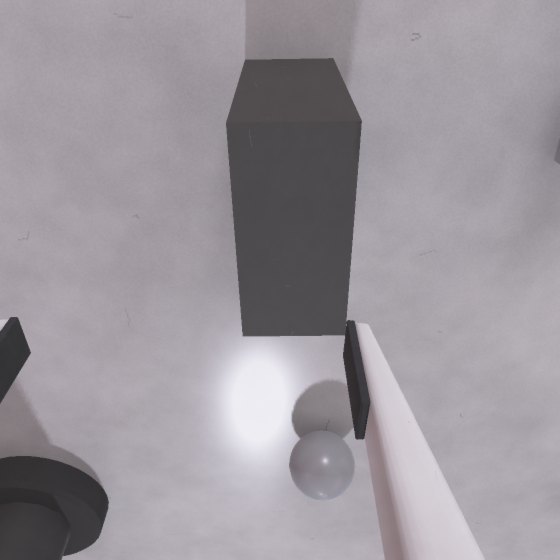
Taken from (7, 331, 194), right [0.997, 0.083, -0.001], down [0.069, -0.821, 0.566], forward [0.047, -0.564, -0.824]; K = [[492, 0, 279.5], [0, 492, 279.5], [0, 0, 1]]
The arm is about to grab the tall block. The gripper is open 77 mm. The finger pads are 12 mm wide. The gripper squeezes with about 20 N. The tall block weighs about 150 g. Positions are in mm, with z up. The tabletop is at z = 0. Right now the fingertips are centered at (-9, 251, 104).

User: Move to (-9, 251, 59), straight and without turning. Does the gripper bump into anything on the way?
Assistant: Yes
